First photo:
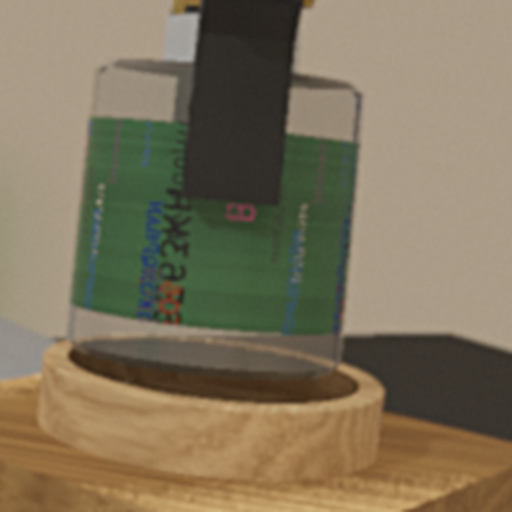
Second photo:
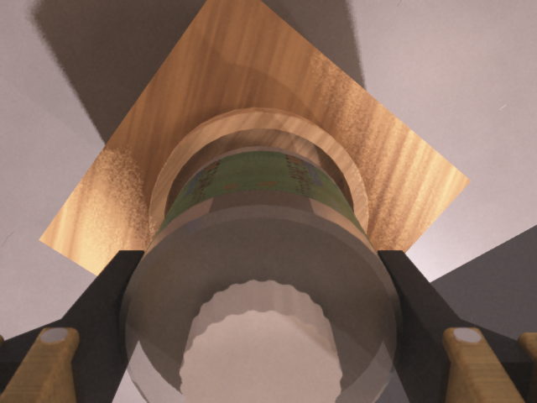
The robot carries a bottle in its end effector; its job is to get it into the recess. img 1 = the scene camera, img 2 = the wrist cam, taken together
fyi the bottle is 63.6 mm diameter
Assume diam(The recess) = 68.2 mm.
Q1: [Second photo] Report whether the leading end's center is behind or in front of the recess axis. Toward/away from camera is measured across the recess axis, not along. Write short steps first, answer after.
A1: The second photo: leading end at (260, 233), recess at (260, 223)
The first photo: leading end at (201, 357), recess at (213, 368)
Let g be the gap along the axis, d the offset away from the second photo's camera, and s the offset to the right in the second photo
s ≈ -0.5 mm
In the second photo it looks 3.5 mm out along the axis: 0.36 g + 0.93 d = 3.5
In the first photo it looks 2.1 mm out along the axis: 0.98 g - 0.05 d - 0.19 s = 2.1
Solving: g = 2.2 mm, d = 2.9 mm
Answer: behind
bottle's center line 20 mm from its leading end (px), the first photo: (210, 271)
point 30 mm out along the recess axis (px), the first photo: (226, 239)
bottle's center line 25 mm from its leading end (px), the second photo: (260, 263)
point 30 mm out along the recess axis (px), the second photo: (267, 258)
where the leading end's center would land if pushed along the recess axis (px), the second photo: (260, 230)
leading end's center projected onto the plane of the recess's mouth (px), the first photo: (200, 367)
